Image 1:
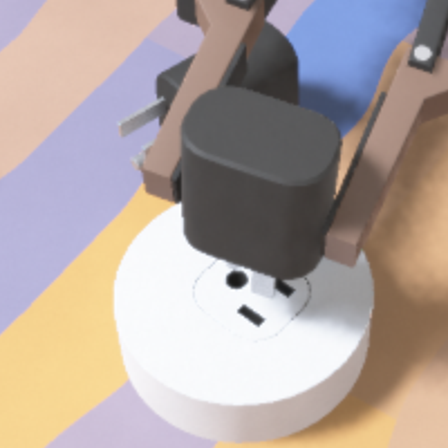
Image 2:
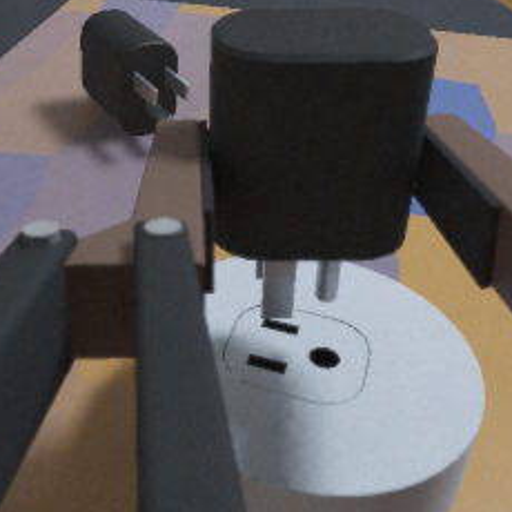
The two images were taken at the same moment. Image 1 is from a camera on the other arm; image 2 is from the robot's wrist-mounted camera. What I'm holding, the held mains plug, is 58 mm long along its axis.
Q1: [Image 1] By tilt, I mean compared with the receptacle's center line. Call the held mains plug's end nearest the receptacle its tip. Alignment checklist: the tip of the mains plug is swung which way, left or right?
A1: left
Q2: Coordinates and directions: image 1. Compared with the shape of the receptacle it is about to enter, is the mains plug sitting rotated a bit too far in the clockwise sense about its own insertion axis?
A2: No
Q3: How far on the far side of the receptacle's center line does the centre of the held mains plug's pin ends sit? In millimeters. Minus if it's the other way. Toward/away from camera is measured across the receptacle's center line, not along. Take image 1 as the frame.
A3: -2.1
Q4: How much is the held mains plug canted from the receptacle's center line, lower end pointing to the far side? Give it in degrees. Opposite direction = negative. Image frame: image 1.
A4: 0.3
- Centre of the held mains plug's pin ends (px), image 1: (253, 270)
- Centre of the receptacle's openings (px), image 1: (252, 290)
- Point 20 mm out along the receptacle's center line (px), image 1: (251, 249)
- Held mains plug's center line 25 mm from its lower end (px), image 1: (256, 216)
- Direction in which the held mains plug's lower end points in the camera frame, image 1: [-0.12, 0.64, 0.76]
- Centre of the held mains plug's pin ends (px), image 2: (297, 296)
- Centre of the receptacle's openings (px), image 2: (297, 350)
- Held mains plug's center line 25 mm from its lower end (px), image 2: (306, 195)
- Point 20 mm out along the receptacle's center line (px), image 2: (308, 276)
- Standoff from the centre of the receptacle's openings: 13.2 mm
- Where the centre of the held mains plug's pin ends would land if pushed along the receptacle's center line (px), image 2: (290, 345)
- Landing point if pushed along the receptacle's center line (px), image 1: (254, 296)
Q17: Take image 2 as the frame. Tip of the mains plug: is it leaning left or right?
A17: Right.
